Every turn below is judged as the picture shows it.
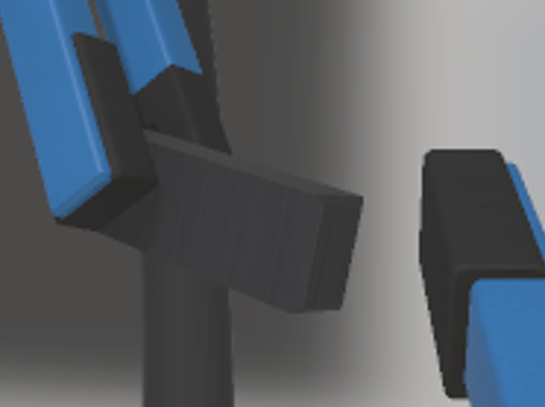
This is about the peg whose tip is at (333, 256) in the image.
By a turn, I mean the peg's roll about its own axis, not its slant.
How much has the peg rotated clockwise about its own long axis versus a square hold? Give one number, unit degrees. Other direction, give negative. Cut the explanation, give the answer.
-8
